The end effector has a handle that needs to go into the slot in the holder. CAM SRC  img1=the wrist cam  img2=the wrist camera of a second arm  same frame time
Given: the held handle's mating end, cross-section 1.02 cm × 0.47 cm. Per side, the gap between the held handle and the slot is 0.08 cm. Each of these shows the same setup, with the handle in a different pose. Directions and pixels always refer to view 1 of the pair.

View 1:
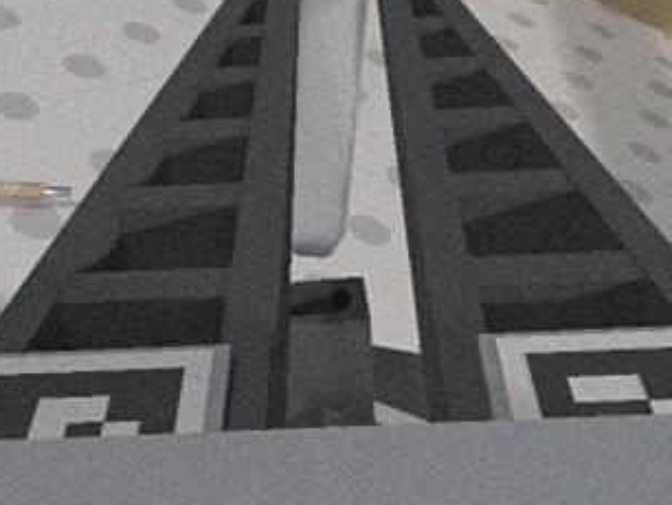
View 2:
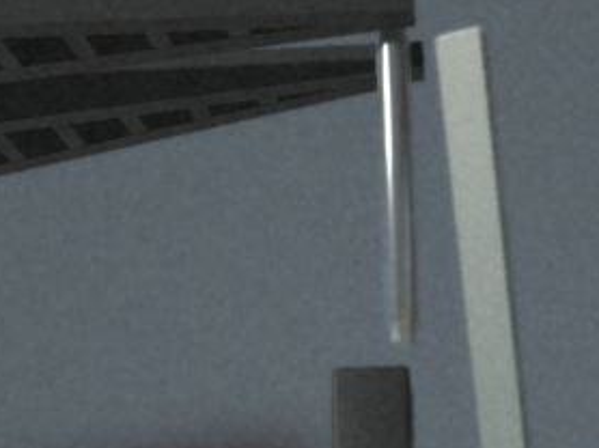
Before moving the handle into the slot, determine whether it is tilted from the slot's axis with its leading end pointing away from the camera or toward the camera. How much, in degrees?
0.0 degrees

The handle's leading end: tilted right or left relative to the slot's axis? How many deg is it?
left, 6.9 degrees

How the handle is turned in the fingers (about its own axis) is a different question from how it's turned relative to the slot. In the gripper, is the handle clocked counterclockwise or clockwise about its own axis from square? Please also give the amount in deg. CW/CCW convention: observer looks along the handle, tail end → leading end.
clockwise, 0.8 degrees

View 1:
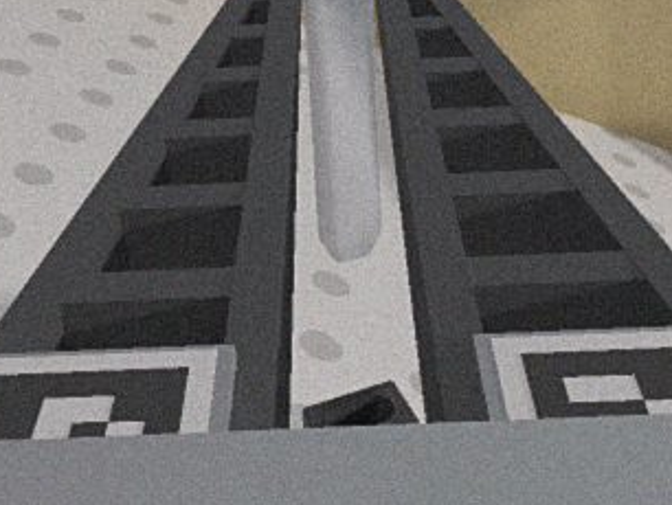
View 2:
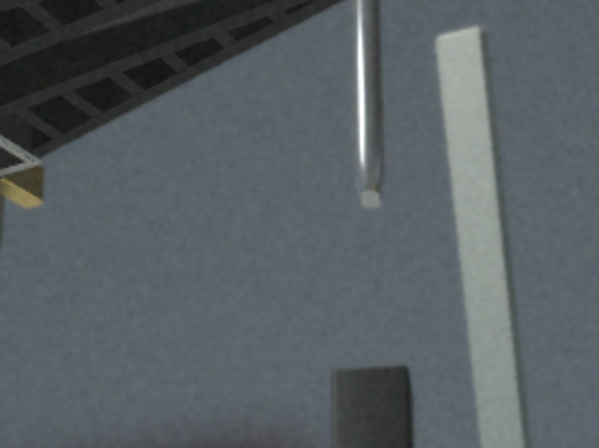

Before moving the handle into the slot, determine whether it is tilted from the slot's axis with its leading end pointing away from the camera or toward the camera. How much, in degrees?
0.0 degrees

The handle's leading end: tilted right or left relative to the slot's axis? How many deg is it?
left, 0.1 degrees

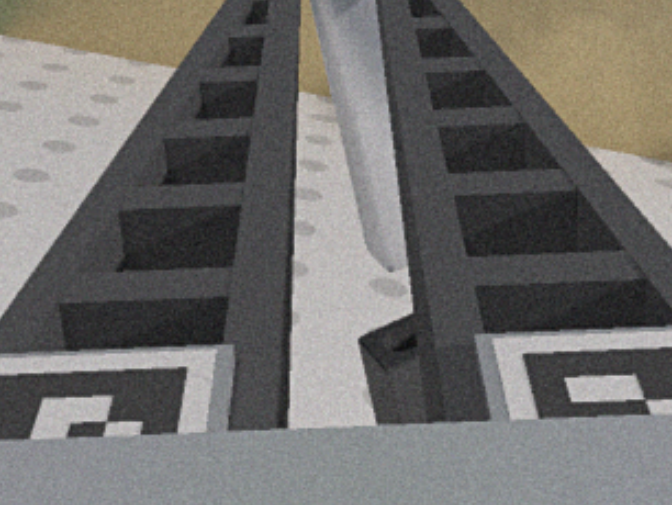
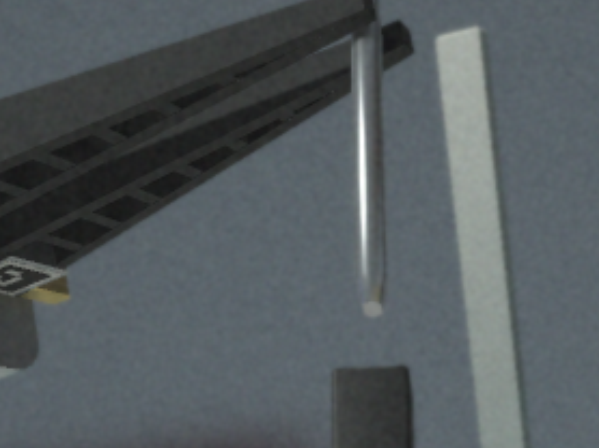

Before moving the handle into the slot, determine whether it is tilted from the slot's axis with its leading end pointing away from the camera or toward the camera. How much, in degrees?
away, 0.3 degrees

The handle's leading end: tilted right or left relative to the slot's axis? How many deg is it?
right, 0.4 degrees

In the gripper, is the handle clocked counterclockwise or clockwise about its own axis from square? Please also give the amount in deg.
counterclockwise, 23.5 degrees

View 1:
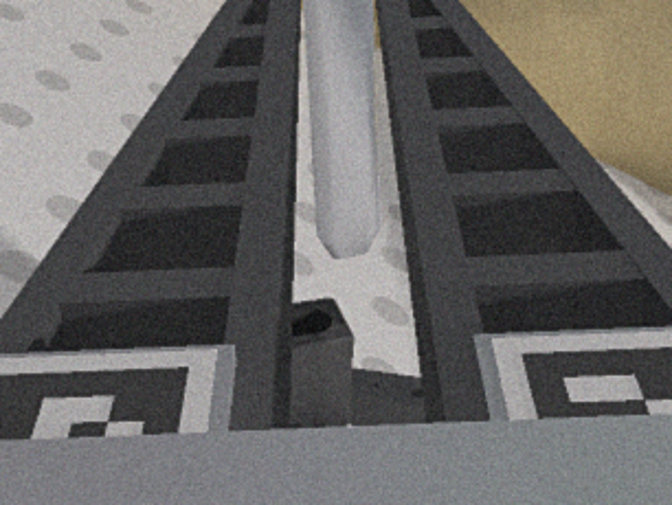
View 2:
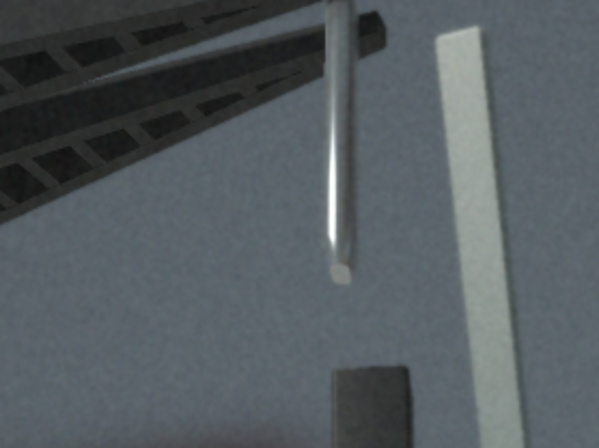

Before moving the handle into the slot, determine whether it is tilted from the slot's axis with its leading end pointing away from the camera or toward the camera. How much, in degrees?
away, 1.9 degrees

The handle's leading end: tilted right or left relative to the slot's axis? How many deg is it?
right, 6.1 degrees

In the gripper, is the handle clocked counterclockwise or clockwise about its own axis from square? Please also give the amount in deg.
counterclockwise, 16.9 degrees
